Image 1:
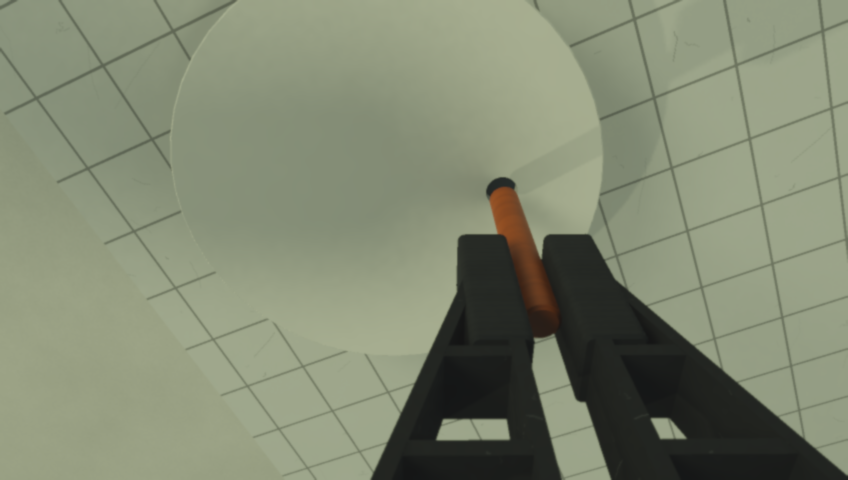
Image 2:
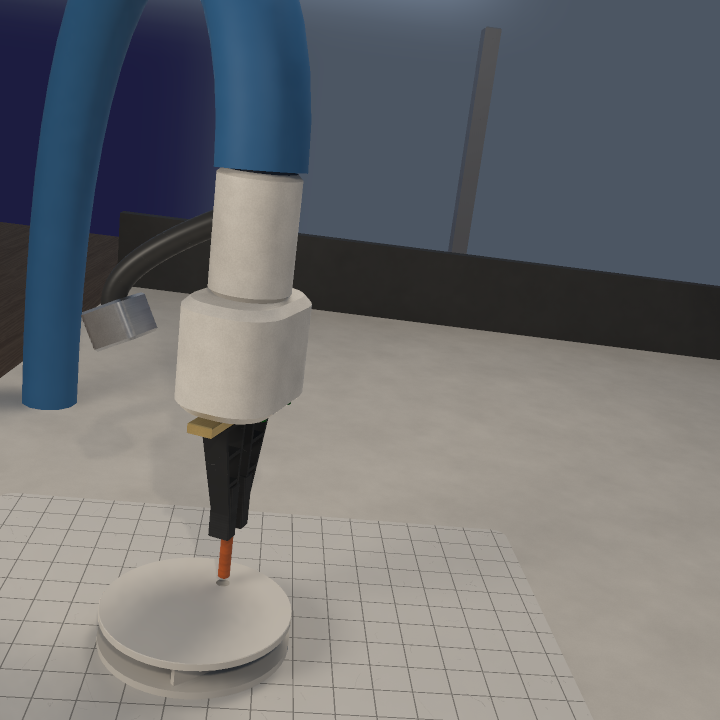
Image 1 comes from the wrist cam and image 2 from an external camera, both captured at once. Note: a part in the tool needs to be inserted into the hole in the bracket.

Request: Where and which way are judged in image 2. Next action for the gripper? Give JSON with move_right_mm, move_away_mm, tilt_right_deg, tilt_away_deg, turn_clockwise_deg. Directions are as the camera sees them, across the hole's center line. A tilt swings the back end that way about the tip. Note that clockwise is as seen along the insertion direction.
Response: {"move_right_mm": -0.1, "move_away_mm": 0.1, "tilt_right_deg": 0, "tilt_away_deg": 0, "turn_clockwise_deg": 0}
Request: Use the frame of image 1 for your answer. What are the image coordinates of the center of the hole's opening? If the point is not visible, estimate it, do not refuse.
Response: (501, 191)
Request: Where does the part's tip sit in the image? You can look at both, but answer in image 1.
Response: (503, 199)
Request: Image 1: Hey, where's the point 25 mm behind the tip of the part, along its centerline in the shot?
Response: (518, 246)
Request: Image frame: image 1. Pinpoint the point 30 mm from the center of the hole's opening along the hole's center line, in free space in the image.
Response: (518, 247)
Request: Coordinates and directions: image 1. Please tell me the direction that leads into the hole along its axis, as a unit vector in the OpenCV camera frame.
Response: [0.00, -0.46, 0.89]
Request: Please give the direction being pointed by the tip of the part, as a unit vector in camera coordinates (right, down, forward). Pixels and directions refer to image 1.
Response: [0.00, -0.46, 0.89]
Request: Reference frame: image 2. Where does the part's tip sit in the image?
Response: (223, 576)
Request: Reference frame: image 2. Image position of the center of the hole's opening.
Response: (222, 582)
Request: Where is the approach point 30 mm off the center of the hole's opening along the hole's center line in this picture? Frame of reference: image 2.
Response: (226, 538)
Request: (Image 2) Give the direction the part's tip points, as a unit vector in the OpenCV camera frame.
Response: [-0.12, 0.95, 0.28]
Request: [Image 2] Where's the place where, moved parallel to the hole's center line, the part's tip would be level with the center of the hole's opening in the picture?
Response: (223, 582)
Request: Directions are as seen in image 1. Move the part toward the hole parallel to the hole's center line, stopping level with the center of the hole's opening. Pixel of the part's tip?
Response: (501, 192)
